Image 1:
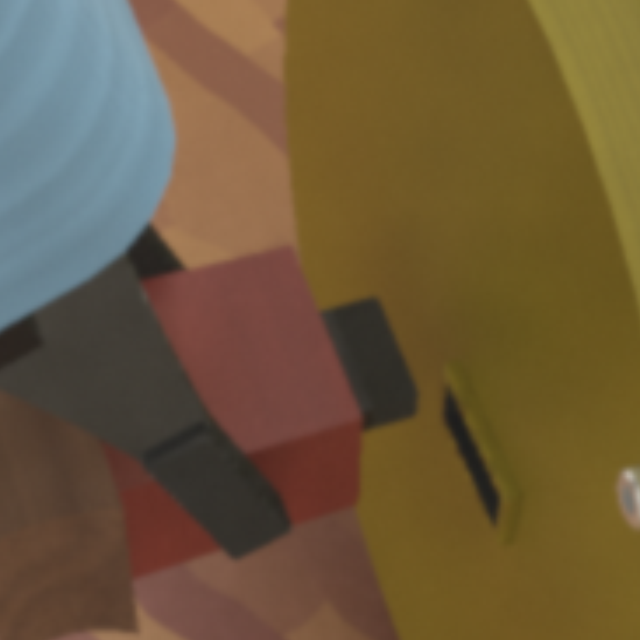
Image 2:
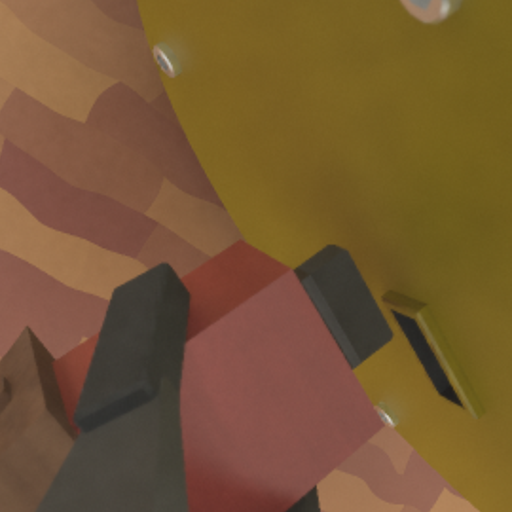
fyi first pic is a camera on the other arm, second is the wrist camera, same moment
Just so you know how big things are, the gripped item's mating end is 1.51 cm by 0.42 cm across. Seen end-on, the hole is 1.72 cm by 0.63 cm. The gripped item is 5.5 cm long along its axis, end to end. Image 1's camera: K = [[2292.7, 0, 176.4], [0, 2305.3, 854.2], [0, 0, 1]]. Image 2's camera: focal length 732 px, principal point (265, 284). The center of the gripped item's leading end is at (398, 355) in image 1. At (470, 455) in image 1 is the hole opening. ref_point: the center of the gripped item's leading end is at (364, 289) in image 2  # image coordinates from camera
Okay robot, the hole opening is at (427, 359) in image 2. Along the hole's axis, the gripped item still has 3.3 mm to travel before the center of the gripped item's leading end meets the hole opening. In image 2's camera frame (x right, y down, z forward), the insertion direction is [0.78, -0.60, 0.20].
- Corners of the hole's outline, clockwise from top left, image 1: (447, 381), (500, 498), (494, 530), (442, 415)
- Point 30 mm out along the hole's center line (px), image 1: (226, 523)
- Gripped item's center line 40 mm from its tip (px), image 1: (75, 447)
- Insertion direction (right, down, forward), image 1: [0.95, -0.28, 0.12]
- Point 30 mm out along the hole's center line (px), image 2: (266, 496)
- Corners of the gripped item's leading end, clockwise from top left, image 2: (333, 244), (347, 250), (393, 334), (379, 325)
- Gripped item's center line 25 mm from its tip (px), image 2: (212, 403)
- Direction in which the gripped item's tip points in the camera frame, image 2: [0.80, -0.58, 0.16]
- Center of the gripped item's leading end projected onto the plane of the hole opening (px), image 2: (382, 275)
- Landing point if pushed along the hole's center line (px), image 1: (424, 348)

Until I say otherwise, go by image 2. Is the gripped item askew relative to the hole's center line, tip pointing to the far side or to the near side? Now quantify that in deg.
Near side, 2°

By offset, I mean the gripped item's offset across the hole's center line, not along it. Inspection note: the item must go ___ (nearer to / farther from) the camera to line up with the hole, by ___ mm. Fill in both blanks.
Farther from, 9.1 mm

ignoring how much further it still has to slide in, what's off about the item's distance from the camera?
it's too close

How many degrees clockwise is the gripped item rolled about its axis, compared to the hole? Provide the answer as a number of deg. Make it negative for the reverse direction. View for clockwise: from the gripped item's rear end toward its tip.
2

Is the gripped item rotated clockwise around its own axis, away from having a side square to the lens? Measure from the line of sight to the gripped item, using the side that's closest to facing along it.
Yes

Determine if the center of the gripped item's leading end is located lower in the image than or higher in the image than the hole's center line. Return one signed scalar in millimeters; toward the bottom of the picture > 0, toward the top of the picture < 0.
-12.9

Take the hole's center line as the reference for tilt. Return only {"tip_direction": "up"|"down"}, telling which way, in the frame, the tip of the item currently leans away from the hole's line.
{"tip_direction": "down"}

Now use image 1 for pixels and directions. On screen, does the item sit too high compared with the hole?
Yes

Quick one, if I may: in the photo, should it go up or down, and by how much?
Down, 13.4 mm
